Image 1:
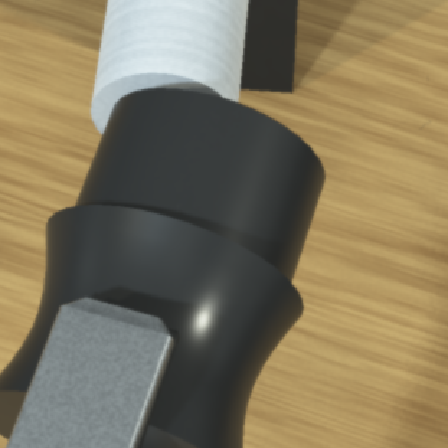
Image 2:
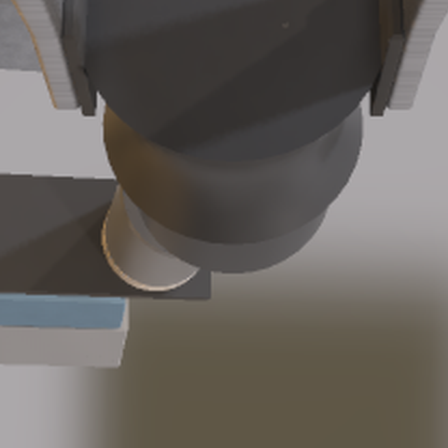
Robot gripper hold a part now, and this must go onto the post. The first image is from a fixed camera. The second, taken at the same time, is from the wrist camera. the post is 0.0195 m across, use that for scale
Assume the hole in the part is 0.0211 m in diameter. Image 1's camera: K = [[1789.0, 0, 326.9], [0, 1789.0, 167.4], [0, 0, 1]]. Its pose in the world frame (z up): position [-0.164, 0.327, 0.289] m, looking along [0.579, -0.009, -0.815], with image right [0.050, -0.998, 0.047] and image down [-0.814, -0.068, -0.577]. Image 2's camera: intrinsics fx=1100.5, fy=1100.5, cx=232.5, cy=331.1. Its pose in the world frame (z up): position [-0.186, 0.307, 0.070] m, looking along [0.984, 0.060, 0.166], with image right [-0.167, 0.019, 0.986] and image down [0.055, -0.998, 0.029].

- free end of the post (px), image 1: (163, 118)
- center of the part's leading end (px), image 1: (218, 146)
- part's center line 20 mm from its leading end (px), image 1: (170, 280)
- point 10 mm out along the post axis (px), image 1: (155, 179)
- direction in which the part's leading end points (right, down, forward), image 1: [0.28, -0.86, 0.42]
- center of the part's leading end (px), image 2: (232, 180)
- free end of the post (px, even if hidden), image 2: (227, 135)
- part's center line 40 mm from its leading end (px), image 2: (232, 35)
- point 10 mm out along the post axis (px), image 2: (238, 120)
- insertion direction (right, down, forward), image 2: [-0.17, 0.06, 0.98]
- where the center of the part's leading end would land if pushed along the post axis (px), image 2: (228, 186)
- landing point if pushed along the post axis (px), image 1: (221, 120)
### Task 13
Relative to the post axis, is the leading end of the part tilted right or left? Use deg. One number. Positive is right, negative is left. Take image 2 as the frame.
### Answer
+9
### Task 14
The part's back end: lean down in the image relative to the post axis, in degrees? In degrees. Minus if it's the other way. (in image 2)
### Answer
-13
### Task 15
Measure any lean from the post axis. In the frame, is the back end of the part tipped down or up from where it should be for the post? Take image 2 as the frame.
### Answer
up
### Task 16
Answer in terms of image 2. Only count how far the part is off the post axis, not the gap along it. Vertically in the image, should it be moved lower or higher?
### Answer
Higher
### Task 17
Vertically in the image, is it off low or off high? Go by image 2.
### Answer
Low
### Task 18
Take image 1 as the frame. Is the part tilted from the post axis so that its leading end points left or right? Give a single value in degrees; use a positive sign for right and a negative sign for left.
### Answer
+12
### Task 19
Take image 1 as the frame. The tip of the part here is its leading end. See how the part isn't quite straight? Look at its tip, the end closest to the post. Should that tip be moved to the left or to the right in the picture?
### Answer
Left
